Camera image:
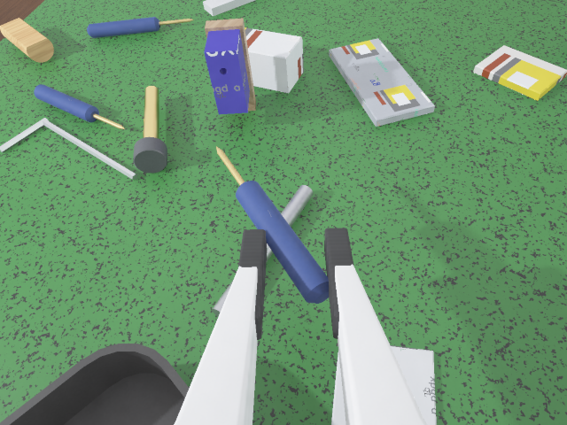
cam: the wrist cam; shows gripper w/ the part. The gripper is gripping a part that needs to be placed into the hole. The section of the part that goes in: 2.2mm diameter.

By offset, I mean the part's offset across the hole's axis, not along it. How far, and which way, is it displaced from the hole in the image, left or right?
1.6 mm right
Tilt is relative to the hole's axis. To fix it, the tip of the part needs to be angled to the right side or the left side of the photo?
It needs to be angled to the right side.
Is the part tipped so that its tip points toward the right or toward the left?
Its tip points toward the left.
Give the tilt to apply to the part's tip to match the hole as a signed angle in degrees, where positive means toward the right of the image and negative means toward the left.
+29°
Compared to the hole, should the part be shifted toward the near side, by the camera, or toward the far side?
Toward the far side, 4.0 mm.
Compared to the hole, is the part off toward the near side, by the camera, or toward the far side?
Toward the near side, 4.0 mm.
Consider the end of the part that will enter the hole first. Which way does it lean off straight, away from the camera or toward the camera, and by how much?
Away from the camera, 8°
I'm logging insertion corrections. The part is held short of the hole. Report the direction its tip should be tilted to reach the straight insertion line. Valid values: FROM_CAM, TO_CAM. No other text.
TO_CAM
